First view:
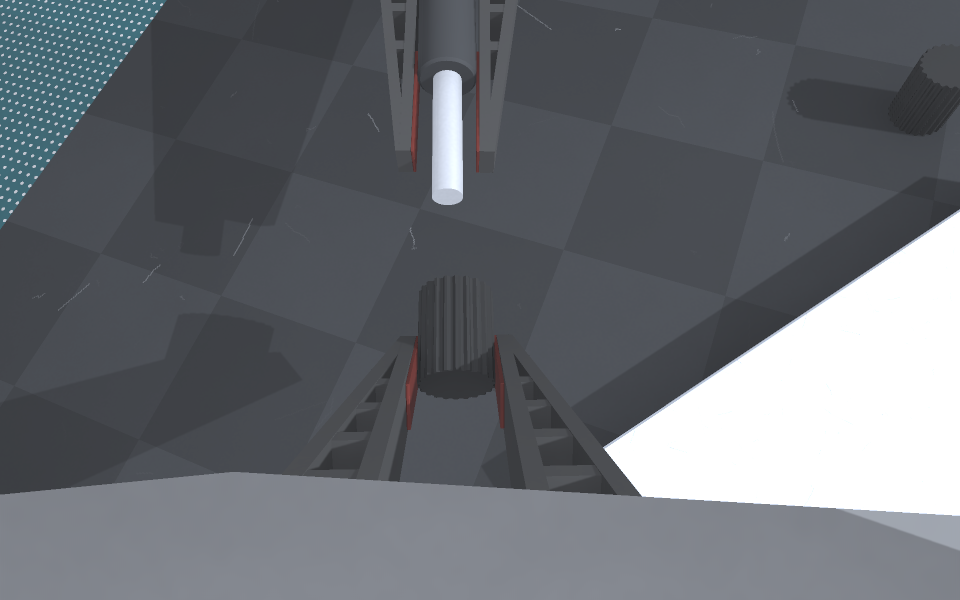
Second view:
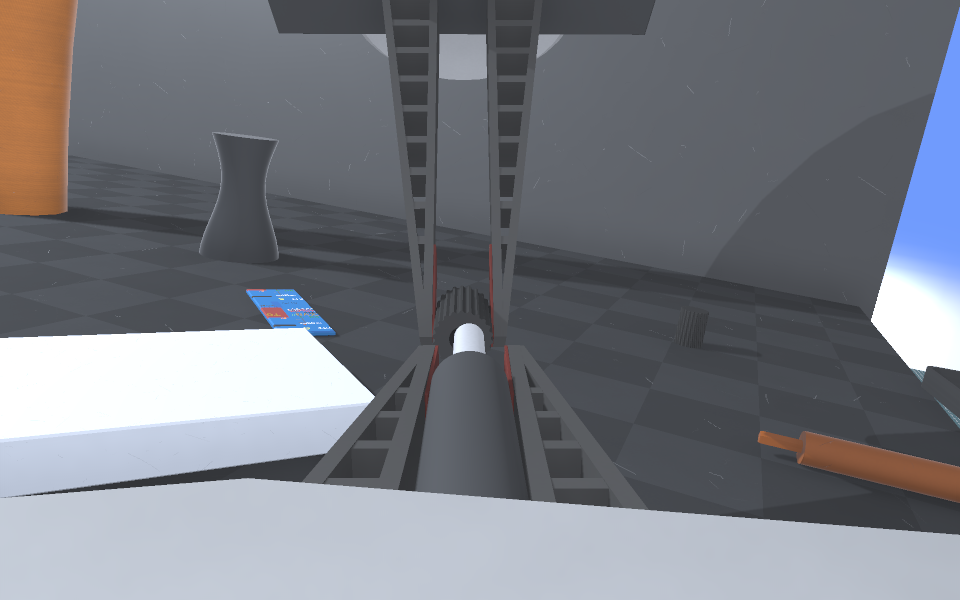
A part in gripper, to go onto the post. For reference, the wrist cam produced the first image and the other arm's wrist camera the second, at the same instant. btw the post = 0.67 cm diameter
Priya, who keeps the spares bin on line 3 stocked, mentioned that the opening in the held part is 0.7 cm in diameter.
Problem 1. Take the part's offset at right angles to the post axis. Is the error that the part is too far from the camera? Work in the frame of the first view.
Yes

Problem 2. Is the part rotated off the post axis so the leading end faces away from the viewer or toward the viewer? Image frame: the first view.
away

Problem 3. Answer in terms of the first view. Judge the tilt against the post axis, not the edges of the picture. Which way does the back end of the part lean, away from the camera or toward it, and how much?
Toward the camera, 6 degrees.

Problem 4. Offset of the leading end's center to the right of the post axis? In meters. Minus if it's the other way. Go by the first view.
0.002

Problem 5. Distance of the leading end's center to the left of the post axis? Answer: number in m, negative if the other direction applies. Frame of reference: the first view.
-0.002

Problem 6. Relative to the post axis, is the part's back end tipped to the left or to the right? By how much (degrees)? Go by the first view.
0°
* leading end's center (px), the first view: (455, 294)
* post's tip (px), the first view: (447, 196)
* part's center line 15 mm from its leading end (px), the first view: (456, 359)
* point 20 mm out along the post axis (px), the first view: (447, 281)
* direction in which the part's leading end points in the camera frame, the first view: [-0.02, -0.87, 0.49]
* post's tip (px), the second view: (469, 337)
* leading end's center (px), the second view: (462, 339)
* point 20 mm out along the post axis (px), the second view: (468, 315)
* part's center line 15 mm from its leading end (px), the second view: (463, 318)
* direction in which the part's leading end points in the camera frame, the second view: [0.02, 0.33, -0.94]
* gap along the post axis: 0.020 m
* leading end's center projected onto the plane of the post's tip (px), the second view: (462, 364)
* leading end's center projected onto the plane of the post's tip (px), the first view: (455, 211)
